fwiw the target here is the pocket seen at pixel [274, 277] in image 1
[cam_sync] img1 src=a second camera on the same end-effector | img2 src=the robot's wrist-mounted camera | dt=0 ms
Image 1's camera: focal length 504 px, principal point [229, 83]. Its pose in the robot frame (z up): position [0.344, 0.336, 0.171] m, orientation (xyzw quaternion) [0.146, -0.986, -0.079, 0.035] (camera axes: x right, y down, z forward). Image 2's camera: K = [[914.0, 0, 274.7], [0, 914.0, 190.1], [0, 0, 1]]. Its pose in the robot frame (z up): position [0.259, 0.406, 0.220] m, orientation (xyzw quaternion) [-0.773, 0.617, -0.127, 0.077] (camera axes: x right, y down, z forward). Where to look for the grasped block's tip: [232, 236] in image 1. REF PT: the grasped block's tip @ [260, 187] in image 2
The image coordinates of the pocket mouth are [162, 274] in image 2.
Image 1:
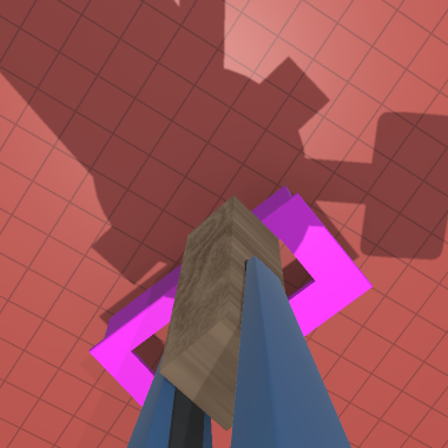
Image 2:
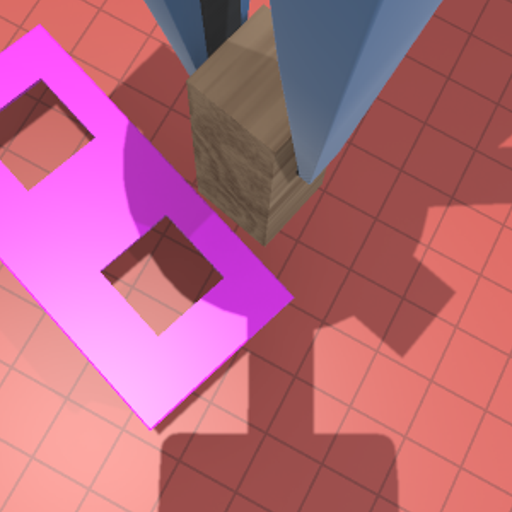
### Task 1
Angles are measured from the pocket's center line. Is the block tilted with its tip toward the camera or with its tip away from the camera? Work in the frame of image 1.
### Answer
It's tilted 2° with its tip toward the camera.
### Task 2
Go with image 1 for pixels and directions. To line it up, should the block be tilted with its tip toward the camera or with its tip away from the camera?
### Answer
Tilt it 2° with its tip away from the camera.
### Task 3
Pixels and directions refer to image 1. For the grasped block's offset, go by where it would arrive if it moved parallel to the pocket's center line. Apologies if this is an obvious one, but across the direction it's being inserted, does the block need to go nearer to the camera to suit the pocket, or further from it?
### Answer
further
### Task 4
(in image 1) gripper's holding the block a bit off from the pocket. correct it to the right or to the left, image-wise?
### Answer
to the right
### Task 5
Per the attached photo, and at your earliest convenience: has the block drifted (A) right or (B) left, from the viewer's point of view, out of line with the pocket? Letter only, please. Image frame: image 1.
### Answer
B
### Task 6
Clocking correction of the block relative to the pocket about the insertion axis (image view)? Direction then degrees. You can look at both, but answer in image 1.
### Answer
CW 6 deg
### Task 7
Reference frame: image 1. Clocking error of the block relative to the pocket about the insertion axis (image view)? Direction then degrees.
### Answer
CCW 6 deg
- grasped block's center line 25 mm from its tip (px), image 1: [230, 287]
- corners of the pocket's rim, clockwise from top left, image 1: [233, 274], [280, 238], [315, 281], [269, 315]
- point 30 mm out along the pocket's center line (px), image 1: [289, 336]
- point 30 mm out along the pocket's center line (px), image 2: [159, 245]
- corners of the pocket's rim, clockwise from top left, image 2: [99, 271], [166, 214], [224, 277], [158, 336]
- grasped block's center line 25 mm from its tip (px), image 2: [263, 143]
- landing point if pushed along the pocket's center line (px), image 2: [255, 204]
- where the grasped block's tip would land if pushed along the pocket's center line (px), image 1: [230, 216]
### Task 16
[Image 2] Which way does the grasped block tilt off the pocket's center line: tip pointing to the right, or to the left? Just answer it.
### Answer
right
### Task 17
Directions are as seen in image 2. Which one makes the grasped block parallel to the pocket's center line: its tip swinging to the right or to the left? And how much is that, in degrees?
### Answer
left, 3 deg
